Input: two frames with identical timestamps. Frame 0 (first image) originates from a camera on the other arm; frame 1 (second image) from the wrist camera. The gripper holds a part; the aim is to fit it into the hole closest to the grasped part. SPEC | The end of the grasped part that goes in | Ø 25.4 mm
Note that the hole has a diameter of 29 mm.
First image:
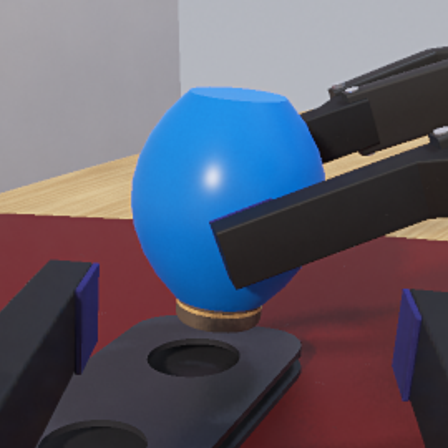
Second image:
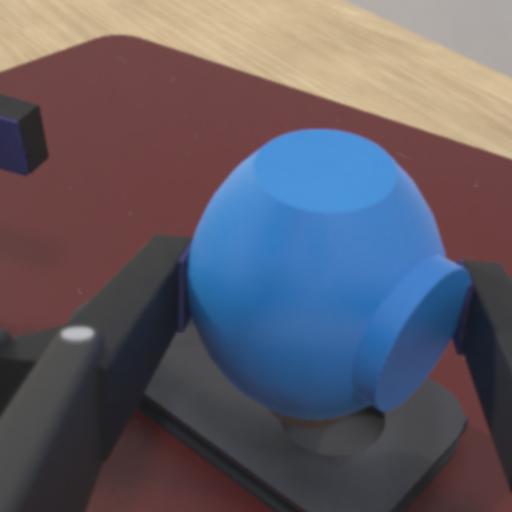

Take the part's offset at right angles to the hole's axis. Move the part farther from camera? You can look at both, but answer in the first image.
Yes

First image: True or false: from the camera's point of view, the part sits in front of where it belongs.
True

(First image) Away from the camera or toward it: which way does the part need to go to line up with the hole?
away

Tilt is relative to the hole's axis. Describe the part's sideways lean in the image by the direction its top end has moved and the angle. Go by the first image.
Right, 6°

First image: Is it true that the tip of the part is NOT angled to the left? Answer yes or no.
no

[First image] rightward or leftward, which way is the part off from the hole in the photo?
rightward
